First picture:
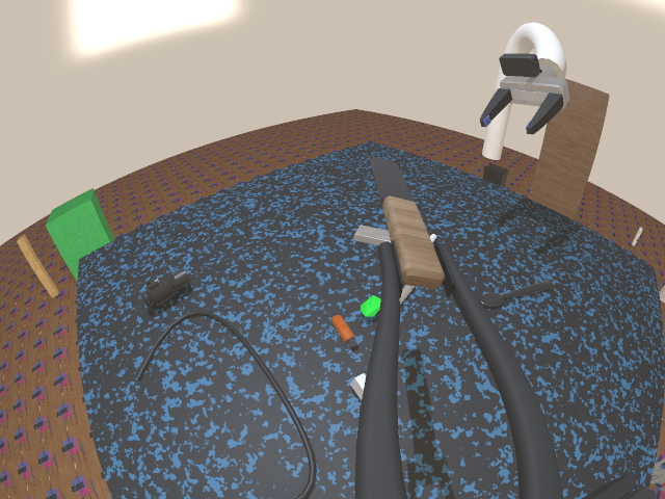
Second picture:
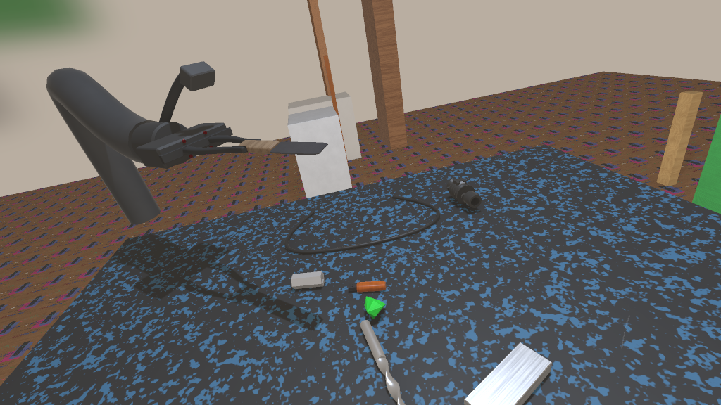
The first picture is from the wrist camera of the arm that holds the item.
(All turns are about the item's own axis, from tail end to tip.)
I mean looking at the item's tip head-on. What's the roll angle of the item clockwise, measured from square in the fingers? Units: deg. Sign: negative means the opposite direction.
-12.3
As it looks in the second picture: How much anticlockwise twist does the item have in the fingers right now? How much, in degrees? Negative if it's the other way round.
12.3
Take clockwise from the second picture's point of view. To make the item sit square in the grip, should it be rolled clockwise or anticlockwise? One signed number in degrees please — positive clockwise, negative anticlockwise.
12.3
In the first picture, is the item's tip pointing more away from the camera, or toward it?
Away
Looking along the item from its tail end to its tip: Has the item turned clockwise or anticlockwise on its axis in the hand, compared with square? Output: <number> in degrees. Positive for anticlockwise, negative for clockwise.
-12.3
